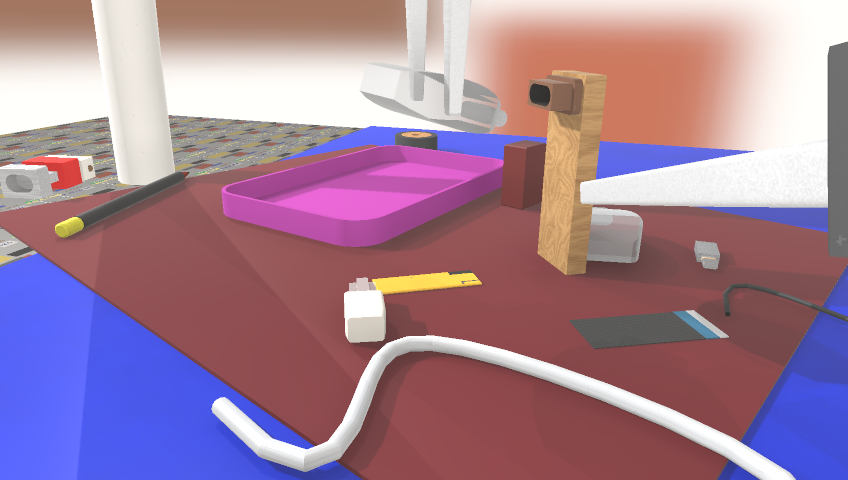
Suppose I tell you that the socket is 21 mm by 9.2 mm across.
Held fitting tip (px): [491, 116]
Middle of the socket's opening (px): [539, 94]
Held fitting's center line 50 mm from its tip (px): [413, 91]
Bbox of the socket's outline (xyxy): [529, 83, 550, 106]
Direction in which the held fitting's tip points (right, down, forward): [0.71, 0.06, 0.70]
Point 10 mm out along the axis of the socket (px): [520, 95]
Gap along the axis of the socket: 23.6 mm
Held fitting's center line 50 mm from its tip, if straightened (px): [386, 120]
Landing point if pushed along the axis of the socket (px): [538, 115]

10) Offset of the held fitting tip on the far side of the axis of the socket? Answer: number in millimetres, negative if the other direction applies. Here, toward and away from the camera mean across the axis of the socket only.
1.1

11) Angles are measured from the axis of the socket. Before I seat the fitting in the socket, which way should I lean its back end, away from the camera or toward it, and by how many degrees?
Away from the camera, by 27.0 degrees.

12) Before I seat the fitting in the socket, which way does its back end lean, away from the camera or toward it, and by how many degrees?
Toward the camera, by 27.0 degrees.

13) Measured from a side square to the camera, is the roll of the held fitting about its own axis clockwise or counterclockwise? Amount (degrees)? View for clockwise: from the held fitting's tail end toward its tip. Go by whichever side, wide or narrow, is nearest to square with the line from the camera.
Counterclockwise, 2.7 deg

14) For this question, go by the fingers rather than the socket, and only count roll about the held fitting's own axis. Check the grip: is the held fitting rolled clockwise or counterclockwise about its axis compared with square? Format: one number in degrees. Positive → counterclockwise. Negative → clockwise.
3.9
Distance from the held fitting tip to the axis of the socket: 9.5 mm
